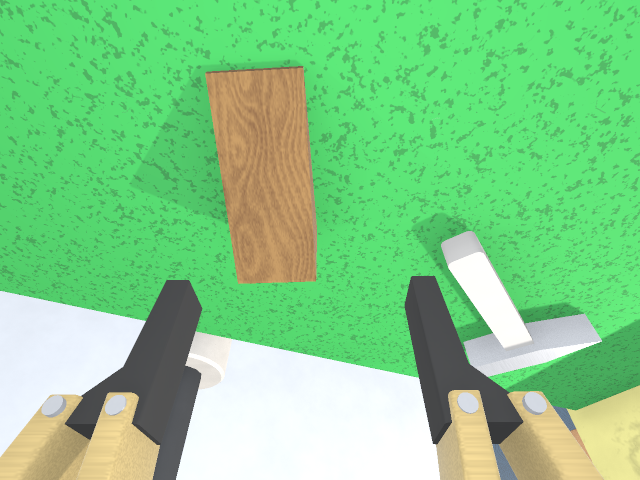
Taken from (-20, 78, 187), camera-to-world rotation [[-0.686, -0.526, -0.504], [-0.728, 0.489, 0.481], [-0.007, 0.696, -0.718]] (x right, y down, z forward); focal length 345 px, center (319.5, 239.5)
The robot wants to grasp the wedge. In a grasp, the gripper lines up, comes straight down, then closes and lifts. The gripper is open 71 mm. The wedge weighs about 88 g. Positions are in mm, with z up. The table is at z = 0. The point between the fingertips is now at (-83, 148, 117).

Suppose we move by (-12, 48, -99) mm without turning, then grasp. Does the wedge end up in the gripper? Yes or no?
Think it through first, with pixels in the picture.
Open fingertips: (212, 207) and (325, 205)
Their height above the table: 18 mm
Way in: clear.
The fingers overlap it by 19 mm from their tips.
Width at the pads: 49 mm
Once gripped, the pads press on it head-on.
Weight: about 88 g
Center of mass: (272, 202), 3 mm horizontally from the middle of where it's gripped
The pads can hold that.
Answer: Yes

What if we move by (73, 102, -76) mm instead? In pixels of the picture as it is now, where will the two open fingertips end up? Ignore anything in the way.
(10, 196) and (141, 193)

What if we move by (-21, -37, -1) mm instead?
(319, 273) and (545, 269)
